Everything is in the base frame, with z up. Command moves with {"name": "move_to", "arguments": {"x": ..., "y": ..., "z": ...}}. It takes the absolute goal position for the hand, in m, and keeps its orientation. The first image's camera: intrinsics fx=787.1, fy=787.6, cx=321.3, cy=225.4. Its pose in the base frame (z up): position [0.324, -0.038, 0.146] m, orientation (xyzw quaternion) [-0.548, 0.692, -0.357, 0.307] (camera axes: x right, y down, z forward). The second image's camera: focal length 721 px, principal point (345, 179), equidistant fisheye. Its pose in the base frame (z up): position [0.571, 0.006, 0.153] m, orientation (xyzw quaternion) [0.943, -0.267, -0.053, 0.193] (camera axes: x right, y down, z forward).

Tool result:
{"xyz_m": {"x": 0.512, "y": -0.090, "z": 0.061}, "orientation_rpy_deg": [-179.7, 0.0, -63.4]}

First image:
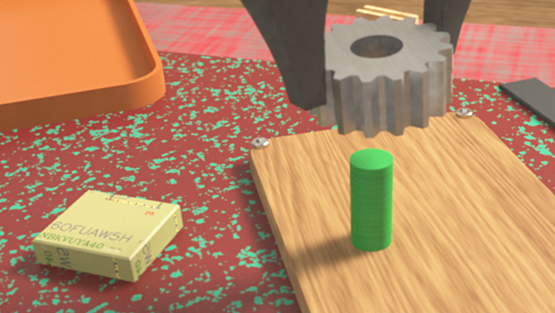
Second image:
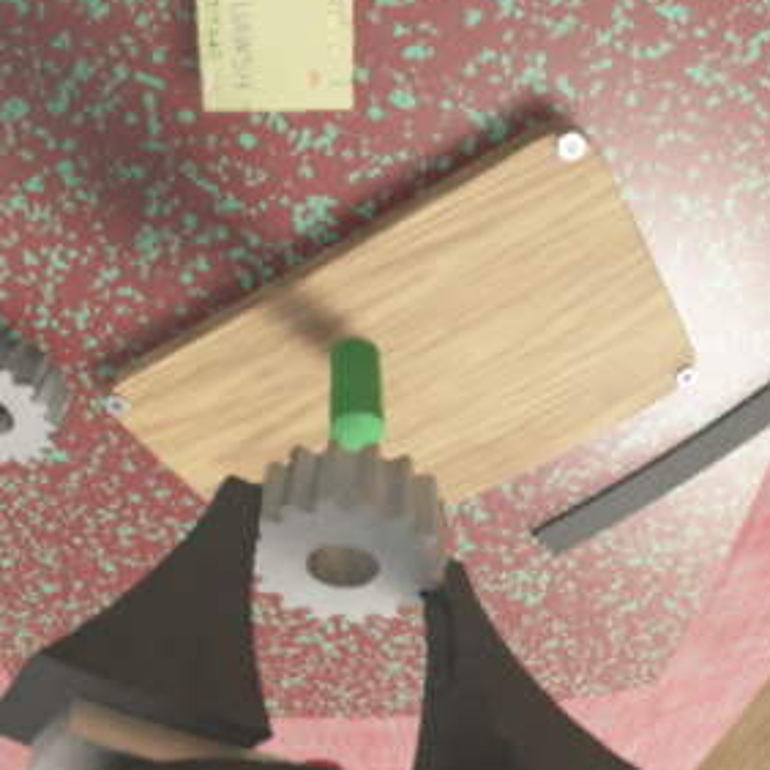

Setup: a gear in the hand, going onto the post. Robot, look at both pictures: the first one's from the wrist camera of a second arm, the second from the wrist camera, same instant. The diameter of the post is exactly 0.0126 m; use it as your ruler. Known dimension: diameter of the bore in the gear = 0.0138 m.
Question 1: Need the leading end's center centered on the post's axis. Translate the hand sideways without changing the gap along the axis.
{"name": "move_to", "arguments": {"x": 0.515, "y": -0.089, "z": 0.061}}
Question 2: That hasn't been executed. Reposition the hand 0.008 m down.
{"name": "move_to", "arguments": {"x": 0.512, "y": -0.090, "z": 0.053}}
